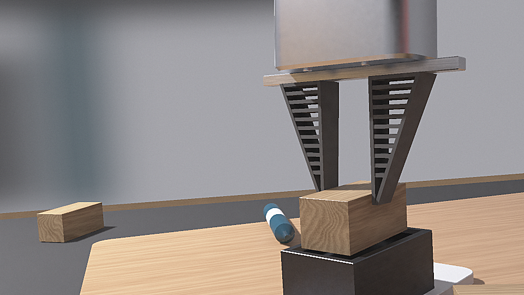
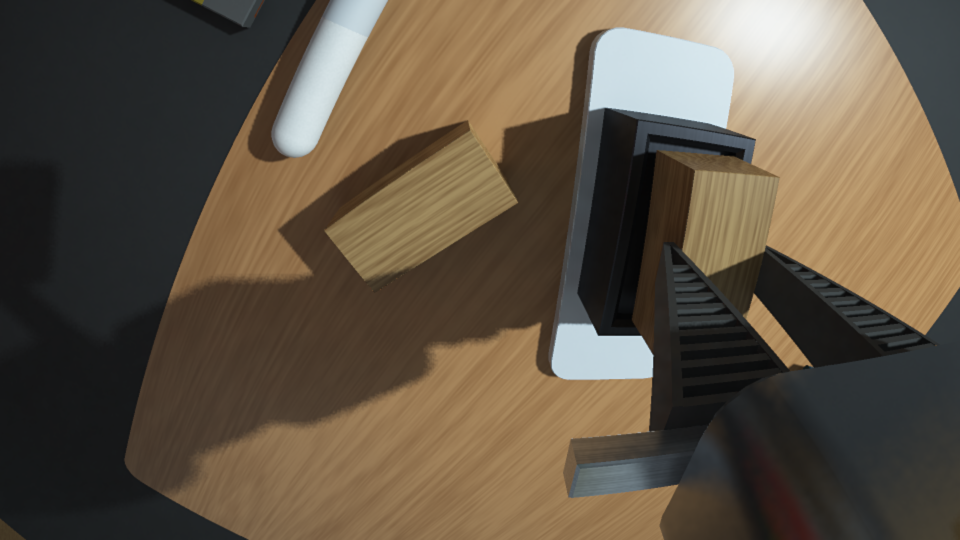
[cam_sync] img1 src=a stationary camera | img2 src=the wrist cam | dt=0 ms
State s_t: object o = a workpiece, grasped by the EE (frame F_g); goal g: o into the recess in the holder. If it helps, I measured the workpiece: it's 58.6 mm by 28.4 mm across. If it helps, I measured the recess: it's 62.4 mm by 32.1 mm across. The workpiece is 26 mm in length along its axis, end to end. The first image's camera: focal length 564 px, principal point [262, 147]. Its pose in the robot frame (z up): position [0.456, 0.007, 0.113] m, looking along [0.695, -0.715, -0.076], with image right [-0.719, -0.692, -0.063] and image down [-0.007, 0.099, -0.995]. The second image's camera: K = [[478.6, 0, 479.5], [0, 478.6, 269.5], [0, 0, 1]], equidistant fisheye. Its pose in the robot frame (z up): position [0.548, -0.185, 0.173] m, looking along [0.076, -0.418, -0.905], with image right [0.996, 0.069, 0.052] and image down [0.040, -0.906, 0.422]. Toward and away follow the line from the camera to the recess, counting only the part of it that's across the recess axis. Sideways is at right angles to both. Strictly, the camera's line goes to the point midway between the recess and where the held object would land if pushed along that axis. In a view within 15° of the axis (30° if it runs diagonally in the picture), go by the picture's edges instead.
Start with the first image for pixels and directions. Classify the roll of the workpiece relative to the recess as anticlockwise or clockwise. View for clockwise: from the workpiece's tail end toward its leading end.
Anticlockwise
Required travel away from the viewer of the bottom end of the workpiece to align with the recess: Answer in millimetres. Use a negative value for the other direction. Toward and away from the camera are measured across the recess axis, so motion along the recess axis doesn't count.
-1
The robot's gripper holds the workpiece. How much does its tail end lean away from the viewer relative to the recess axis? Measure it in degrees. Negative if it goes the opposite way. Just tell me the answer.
0
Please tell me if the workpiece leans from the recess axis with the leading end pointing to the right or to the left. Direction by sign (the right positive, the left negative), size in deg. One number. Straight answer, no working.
0
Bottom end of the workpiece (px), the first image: [356, 238]
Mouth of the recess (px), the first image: [359, 239]
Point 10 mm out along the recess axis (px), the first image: [358, 220]
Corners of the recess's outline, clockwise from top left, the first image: [297, 249], [366, 224], [416, 230], [349, 258]
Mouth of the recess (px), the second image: [679, 240]
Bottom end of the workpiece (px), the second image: [683, 240]
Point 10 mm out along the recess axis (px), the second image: [692, 252]
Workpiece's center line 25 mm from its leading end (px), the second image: [718, 273]
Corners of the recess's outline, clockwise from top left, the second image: [652, 140], [739, 154], [697, 322], [617, 322]
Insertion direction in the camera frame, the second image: [-0.05, -0.42, 0.91]
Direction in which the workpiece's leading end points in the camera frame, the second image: [-0.04, -0.42, 0.91]
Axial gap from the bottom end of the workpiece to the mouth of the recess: 0 mm
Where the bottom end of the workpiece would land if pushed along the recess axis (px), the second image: [683, 240]
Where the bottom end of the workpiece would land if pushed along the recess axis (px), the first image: [356, 239]
